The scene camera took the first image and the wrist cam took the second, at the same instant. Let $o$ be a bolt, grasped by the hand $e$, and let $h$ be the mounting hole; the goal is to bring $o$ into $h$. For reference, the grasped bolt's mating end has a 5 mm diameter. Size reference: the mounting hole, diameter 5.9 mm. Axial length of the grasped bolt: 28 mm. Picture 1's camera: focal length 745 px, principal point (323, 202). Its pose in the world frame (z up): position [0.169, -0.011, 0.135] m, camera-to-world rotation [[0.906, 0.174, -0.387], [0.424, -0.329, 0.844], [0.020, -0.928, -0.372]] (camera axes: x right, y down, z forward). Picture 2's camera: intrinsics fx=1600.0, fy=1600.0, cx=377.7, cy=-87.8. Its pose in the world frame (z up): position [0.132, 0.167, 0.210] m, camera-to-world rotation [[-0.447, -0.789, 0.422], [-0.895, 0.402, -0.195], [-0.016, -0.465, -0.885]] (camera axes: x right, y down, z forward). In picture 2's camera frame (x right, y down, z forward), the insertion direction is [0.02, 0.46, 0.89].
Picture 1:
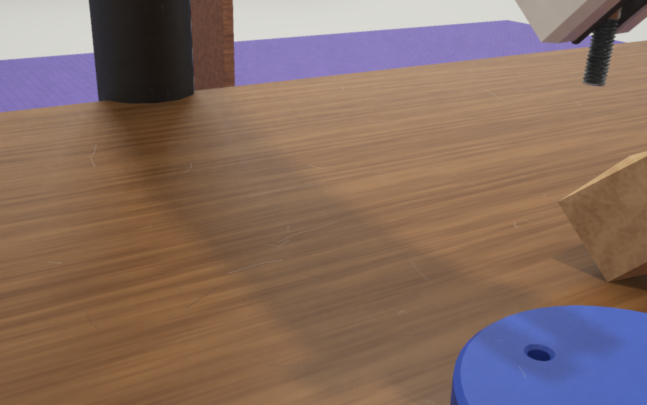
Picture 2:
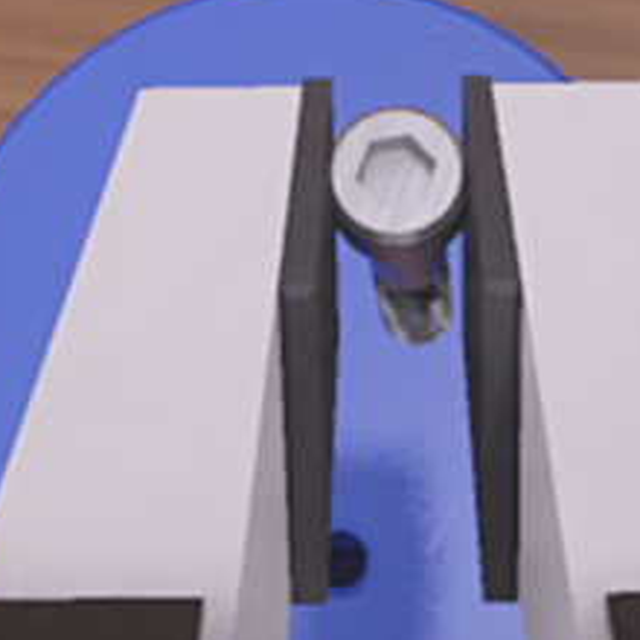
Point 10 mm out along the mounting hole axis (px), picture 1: (544, 319)
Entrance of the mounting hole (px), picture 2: (340, 558)
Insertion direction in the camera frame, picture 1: [-0.02, 0.93, 0.37]
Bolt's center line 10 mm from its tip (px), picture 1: (603, 35)
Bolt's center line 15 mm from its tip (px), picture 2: (407, 244)
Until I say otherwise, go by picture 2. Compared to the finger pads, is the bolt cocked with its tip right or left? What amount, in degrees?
3 degrees right
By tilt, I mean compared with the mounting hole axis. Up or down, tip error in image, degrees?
Down 2°
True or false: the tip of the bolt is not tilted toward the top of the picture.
True
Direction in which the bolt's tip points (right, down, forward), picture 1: [-0.07, 0.93, 0.36]
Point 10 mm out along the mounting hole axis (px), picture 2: (336, 547)
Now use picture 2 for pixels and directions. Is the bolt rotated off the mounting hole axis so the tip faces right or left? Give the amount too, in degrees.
3 degrees right
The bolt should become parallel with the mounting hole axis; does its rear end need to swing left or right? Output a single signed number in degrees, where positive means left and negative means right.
-3
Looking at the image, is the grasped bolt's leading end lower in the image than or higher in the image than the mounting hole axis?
Higher
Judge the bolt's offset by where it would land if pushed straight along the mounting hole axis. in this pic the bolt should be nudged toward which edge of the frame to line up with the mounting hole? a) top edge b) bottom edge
b
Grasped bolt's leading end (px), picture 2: (417, 312)
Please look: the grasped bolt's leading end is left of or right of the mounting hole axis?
Right
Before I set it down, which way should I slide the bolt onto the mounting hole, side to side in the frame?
Left
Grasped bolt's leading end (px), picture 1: (593, 83)
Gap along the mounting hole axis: 73.7 mm
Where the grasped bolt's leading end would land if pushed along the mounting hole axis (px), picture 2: (413, 477)
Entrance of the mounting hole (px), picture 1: (539, 352)
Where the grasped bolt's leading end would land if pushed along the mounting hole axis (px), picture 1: (547, 377)
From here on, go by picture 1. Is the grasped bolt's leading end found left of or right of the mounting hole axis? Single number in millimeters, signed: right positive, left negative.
2.9
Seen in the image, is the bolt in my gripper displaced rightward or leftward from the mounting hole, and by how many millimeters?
Rightward, 2.9 mm
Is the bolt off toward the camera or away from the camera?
toward the camera
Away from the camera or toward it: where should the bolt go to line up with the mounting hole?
Away from it
